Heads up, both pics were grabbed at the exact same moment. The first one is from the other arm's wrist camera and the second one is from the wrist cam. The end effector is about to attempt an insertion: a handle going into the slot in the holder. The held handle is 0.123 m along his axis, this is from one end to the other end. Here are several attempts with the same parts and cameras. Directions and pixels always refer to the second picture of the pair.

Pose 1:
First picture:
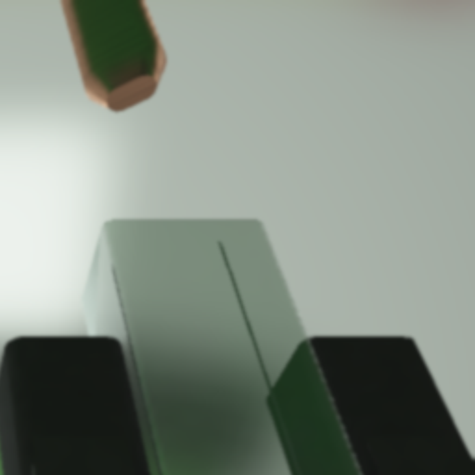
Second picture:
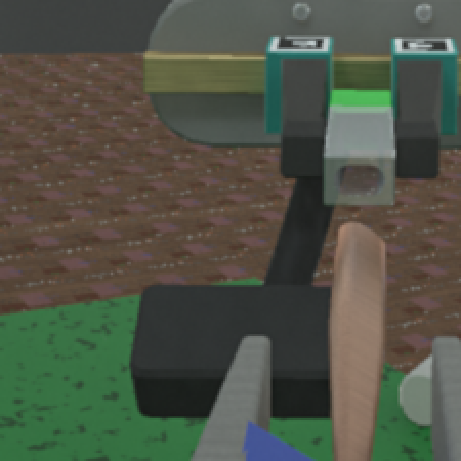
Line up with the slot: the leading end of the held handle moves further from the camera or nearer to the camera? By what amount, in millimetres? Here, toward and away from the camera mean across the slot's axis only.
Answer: 1 mm nearer

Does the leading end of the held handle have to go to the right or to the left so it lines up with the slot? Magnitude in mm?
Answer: 1 mm left

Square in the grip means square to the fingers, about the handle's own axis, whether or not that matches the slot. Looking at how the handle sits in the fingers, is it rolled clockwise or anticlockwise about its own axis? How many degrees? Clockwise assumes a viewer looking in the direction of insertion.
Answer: 30° clockwise

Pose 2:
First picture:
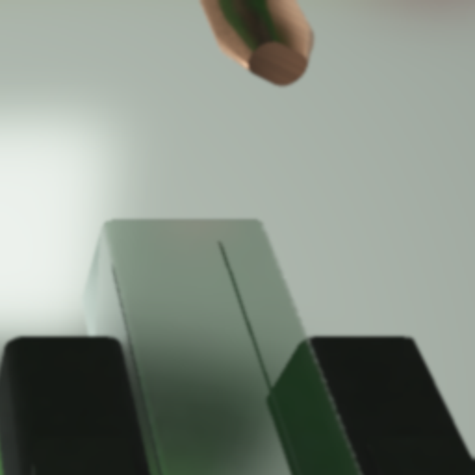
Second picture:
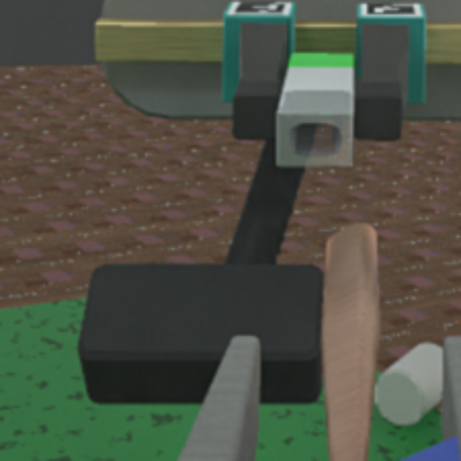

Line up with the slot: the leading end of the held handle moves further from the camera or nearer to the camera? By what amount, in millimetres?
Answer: 15 mm nearer

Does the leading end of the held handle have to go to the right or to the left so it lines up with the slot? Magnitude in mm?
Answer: 8 mm left

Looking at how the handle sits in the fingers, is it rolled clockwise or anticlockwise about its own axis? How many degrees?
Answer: 24° anticlockwise

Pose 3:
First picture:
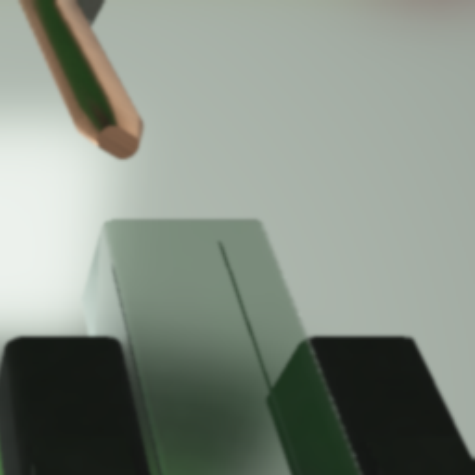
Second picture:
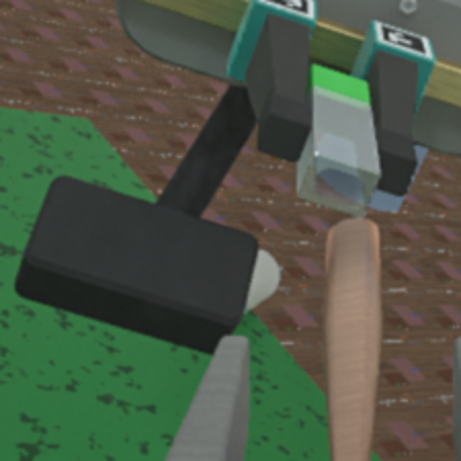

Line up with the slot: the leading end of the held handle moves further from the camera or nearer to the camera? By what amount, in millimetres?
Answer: 4 mm further

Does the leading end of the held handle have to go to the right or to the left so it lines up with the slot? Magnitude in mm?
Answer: 2 mm left

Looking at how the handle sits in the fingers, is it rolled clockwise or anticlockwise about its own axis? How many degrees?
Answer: 12° anticlockwise

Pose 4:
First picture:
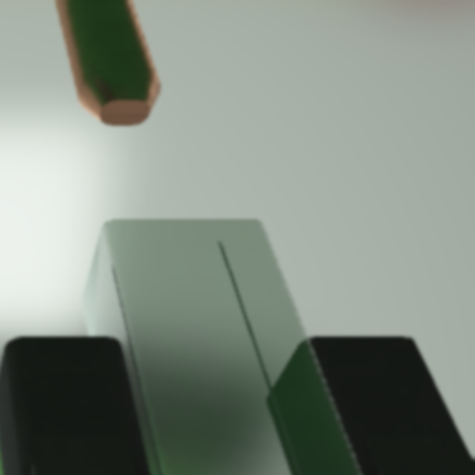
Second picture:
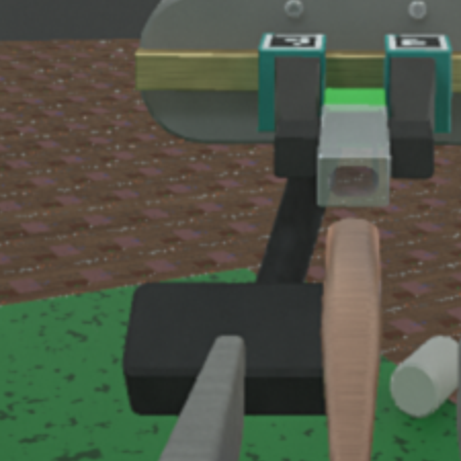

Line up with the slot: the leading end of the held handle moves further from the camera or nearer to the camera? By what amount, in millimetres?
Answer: 0 mm

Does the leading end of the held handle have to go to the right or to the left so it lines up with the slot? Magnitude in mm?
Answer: 0 mm

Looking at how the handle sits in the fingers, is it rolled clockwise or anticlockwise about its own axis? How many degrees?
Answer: 0°
